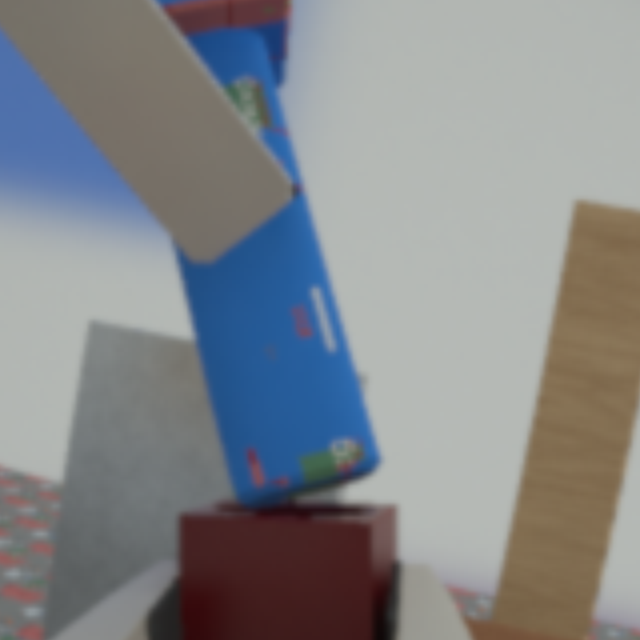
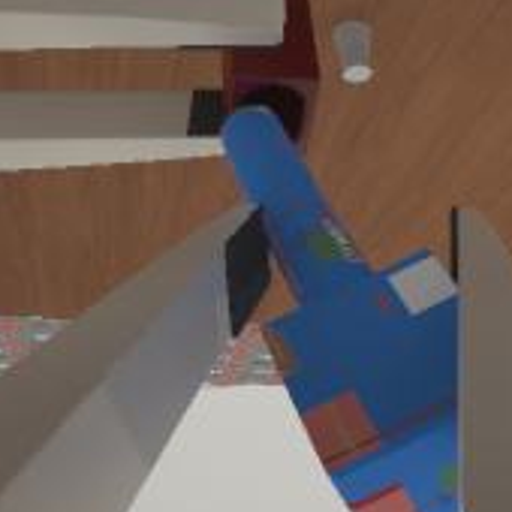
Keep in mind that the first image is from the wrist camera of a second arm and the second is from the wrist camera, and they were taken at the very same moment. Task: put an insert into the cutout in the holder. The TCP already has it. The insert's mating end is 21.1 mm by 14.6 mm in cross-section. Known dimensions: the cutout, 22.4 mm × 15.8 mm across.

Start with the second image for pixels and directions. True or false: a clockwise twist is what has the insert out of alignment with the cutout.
False
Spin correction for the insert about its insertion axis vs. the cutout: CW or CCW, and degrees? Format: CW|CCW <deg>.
CW 20
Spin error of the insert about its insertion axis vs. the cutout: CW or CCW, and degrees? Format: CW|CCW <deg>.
CCW 20
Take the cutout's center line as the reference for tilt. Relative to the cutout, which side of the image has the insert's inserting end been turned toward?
Left
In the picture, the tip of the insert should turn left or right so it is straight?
right
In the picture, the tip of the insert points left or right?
left
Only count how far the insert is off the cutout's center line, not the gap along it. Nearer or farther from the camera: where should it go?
nearer
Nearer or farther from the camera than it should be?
farther
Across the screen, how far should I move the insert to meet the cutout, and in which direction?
5 mm to the right
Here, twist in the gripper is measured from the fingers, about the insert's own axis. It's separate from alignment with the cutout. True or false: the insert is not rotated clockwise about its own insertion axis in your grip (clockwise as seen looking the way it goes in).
True
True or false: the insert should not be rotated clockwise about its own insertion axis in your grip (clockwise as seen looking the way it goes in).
False
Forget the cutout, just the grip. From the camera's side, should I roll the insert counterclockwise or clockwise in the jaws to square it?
clockwise
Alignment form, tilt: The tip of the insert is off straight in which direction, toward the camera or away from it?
The tip is off straight by 18° away from the camera.
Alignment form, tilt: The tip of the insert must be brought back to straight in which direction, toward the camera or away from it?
The tip must be brought back 18° toward the camera.
